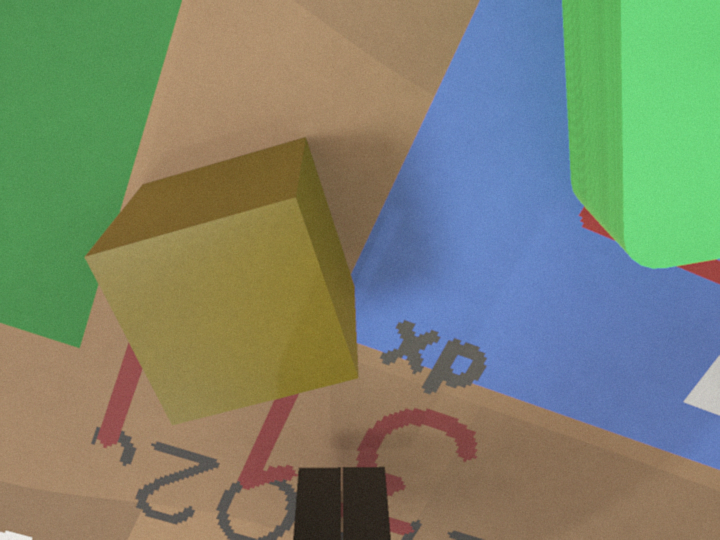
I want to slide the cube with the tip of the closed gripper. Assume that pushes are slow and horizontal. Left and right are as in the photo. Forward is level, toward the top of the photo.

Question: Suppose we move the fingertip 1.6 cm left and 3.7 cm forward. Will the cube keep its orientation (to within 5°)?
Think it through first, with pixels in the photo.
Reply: The push goes from (341, 497) to (221, 297).
In the photo, it goes mostly up.
The center of mass is at (242, 273). Projected to the push's height, it's at (246, 259).
The push's line passes left of the center of mass.
Pushing up, left of the center of mass, turns it clockwise.
Answer: No

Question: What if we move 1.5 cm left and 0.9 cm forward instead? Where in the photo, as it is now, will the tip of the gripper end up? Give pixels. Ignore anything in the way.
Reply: (243, 453)

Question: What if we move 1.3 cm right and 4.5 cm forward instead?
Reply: (435, 236)

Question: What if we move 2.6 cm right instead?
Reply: (502, 494)
